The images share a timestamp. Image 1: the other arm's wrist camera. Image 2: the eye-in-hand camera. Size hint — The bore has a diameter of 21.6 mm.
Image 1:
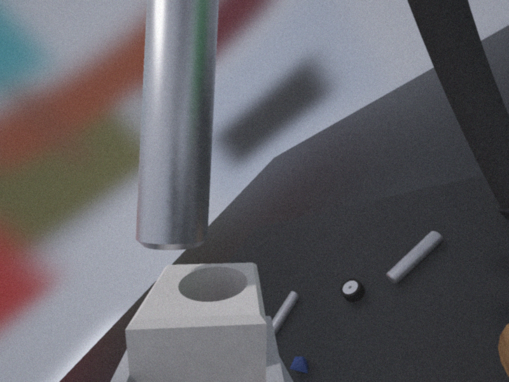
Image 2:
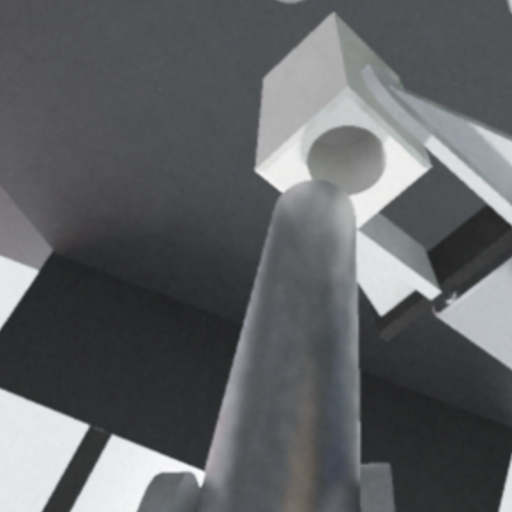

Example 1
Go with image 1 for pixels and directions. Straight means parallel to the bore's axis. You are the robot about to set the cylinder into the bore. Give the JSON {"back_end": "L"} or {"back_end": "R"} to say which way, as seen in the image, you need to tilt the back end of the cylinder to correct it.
{"back_end": "L"}
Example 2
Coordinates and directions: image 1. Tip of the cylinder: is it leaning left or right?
Left.
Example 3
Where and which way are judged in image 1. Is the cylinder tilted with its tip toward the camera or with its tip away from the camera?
It's tilted 9.0° with its tip toward the camera.
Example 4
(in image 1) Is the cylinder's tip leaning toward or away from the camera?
It's leaning toward the camera.
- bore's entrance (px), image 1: (213,281)
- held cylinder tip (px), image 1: (172,244)
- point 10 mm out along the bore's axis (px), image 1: (212,252)
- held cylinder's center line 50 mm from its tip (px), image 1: (180,82)
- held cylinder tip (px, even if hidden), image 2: (315,214)
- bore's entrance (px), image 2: (347,161)
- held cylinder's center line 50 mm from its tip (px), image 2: (302,322)
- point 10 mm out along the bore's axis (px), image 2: (349,180)
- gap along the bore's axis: 12.7 mm
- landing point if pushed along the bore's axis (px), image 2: (313,189)
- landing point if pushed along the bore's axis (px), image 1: (174,282)
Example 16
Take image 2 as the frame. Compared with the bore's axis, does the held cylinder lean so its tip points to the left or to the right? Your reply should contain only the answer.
right
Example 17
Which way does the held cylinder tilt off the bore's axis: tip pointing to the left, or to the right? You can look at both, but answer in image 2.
right
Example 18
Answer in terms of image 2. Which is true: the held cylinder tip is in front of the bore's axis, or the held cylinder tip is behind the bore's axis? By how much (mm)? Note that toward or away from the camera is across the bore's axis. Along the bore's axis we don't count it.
behind, 7.5 mm
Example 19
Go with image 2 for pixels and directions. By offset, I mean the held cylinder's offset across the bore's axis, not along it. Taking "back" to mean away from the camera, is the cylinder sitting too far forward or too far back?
too far back
